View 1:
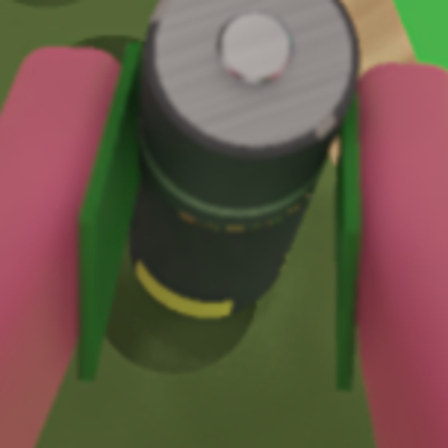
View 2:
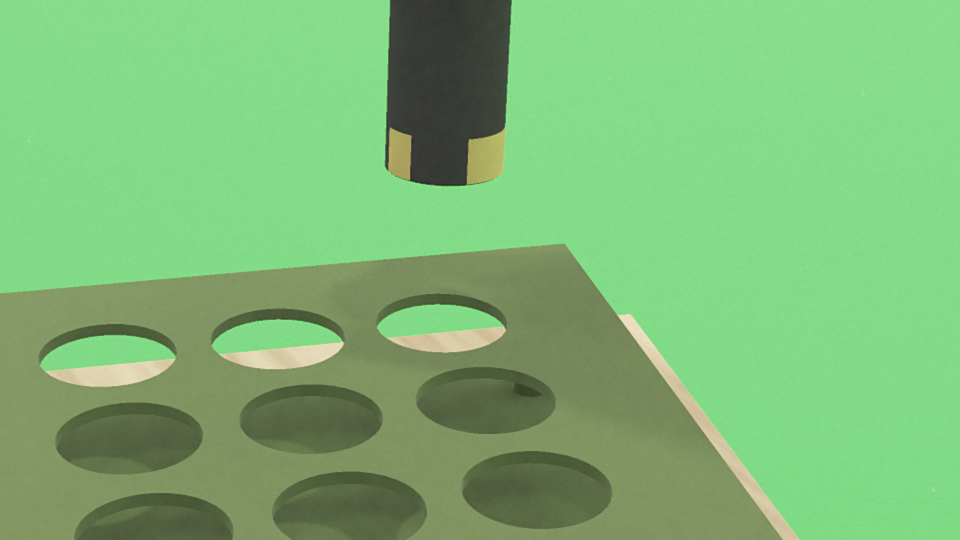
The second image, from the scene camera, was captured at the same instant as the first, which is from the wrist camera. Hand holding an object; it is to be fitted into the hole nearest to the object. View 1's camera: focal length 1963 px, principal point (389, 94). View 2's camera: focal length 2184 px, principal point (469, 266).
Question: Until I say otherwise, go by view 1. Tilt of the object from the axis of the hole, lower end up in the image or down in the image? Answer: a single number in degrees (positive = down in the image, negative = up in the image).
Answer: 0
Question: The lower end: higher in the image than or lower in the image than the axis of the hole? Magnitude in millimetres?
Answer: 0.6 mm higher
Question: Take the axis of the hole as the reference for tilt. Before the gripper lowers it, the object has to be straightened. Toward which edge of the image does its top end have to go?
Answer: Left
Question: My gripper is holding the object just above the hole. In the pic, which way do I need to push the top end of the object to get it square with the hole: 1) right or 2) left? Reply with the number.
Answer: 2
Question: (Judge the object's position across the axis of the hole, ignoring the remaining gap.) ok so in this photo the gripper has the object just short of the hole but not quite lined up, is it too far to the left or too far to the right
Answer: too far to the right
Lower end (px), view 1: (208, 239)
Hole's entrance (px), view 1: (175, 292)
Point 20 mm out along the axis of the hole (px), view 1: (165, 240)
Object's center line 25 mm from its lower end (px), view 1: (227, 160)
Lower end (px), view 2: (443, 169)
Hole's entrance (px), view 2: (441, 322)
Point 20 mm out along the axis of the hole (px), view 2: (445, 170)
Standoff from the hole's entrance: 18.6 mm
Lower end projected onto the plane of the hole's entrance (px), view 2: (440, 308)
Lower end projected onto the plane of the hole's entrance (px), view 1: (213, 287)
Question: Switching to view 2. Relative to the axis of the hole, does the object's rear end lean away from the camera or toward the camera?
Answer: Away
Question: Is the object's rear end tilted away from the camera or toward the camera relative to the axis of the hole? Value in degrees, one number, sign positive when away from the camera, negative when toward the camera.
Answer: 5
